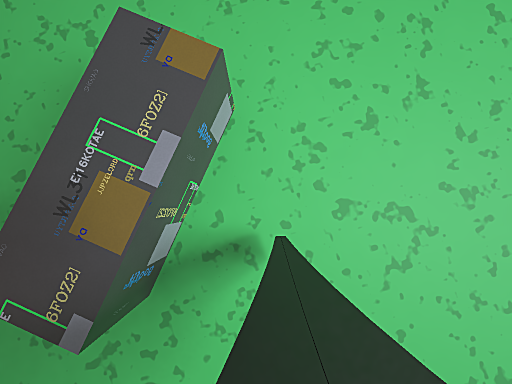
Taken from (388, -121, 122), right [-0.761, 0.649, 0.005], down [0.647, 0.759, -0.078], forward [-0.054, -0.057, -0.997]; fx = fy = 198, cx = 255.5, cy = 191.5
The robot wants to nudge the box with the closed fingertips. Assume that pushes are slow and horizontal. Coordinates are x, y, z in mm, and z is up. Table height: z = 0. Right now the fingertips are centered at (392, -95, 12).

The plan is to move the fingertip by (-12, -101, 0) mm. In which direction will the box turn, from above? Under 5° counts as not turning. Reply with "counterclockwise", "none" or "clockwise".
counterclockwise

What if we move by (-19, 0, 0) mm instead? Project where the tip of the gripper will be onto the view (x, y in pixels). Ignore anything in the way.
(305, 225)

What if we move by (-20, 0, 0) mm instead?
(306, 225)

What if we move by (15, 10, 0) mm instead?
(270, 281)

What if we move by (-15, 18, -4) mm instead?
(319, 254)
